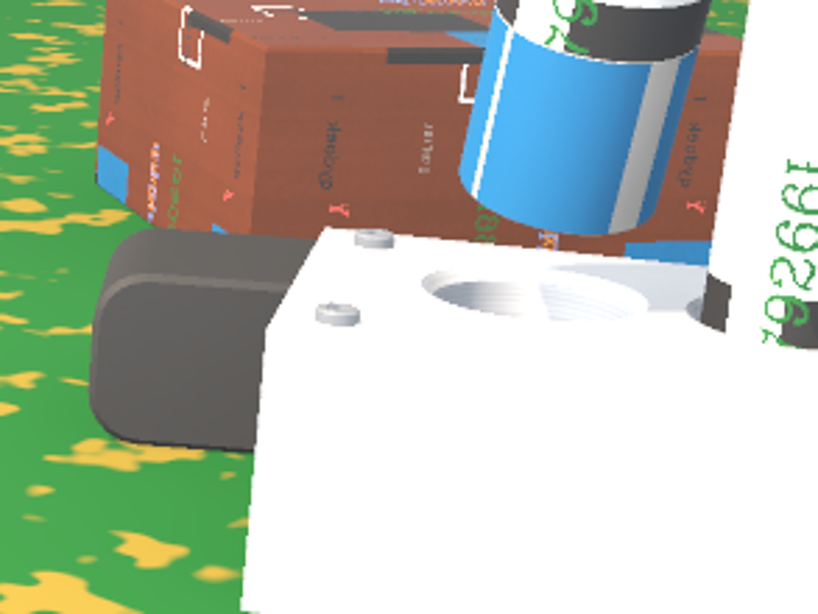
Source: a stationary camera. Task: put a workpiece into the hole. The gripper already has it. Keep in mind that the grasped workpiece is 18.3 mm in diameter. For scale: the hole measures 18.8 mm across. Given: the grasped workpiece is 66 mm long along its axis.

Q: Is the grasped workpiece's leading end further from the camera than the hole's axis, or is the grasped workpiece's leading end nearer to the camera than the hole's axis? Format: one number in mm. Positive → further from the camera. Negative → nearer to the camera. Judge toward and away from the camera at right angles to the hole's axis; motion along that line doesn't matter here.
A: -0.2
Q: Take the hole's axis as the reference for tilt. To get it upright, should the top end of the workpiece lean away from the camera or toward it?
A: away
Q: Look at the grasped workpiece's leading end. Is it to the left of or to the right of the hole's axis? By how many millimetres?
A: right, 0.8 mm
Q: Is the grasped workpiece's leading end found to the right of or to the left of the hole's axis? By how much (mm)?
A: right, 0.8 mm
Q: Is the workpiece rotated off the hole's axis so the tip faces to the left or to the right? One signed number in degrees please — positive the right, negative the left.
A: -6
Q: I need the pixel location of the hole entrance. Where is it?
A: x=534, y=292
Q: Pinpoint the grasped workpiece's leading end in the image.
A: x=556, y=190
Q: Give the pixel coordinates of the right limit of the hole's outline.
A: x=635, y=303
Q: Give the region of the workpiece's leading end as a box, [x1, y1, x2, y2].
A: [458, 144, 655, 238]
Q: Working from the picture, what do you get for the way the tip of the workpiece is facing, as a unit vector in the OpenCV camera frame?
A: [-0.09, 0.79, 0.61]
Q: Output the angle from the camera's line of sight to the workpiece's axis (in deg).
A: 64°
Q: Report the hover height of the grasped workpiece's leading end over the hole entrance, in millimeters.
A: 9.9 mm
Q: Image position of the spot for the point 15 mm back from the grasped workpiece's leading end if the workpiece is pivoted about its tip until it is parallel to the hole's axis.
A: x=578, y=25
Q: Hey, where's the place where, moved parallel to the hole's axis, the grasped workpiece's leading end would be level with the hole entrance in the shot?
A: x=543, y=294
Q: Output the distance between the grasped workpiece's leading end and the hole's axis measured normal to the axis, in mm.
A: 0.9 mm
